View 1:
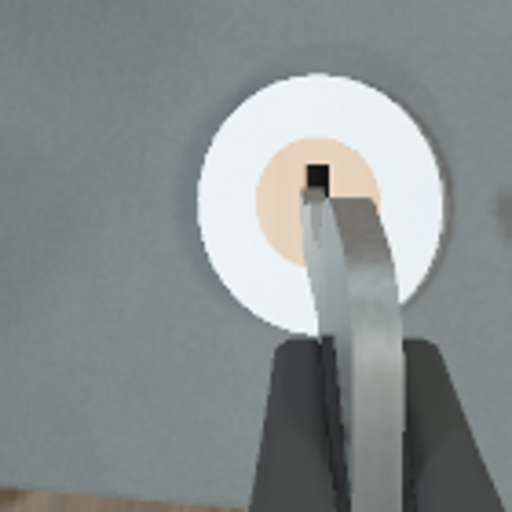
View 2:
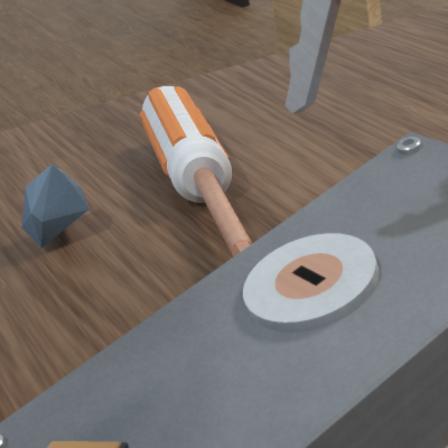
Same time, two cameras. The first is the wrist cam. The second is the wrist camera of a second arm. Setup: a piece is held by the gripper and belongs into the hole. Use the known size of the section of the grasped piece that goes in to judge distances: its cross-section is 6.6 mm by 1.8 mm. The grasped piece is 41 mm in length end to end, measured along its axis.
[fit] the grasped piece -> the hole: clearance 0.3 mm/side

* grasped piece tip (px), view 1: (311, 200)
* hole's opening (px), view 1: (317, 202)
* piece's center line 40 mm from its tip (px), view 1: (376, 450)
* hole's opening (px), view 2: (308, 275)
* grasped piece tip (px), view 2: (293, 109)
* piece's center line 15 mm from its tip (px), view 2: (315, 16)
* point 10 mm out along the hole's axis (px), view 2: (291, 229)
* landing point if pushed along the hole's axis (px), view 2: (341, 252)
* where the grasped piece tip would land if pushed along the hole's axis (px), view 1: (394, 208)
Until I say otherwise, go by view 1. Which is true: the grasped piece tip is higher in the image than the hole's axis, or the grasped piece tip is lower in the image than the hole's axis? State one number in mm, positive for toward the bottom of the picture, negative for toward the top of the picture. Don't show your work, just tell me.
0.6
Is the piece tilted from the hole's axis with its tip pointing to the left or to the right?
left
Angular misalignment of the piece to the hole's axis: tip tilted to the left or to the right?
left
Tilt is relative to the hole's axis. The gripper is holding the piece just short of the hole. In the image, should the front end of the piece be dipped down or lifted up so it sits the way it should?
down
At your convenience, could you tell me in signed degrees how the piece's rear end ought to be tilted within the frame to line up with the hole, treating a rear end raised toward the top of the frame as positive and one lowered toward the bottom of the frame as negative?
+22°
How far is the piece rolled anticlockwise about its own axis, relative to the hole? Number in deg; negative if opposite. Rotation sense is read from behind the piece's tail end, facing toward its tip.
-3
